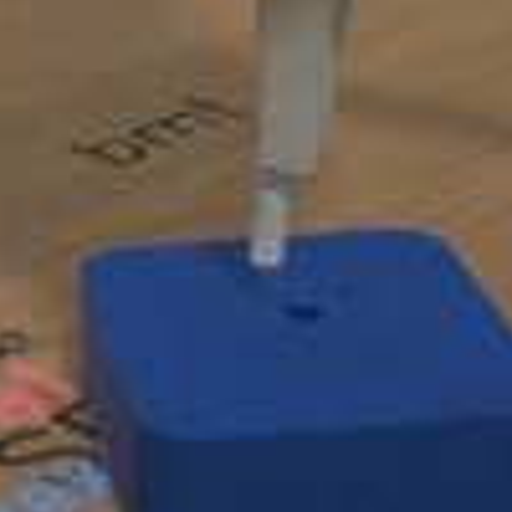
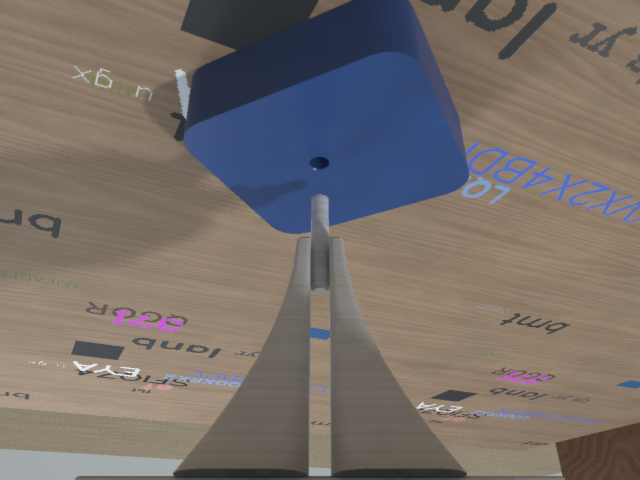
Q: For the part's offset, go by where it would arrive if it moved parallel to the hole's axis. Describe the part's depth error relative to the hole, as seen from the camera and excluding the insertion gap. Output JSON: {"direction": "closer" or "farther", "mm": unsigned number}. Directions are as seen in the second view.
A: {"direction": "farther", "mm": 6}
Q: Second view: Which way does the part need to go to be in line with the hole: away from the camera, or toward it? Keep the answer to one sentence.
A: It needs to go toward the camera.
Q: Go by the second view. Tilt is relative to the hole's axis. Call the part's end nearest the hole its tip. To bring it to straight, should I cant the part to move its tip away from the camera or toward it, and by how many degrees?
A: Tip toward the camera, 2°
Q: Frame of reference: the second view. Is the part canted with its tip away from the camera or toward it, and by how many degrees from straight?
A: Tip away from the camera, 2°
